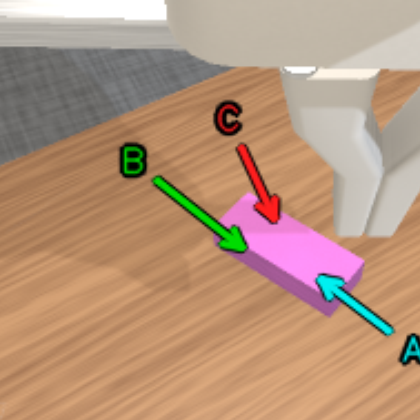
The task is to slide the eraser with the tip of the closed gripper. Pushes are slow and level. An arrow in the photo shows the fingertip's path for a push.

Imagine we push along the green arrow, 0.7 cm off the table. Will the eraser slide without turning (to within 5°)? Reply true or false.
false
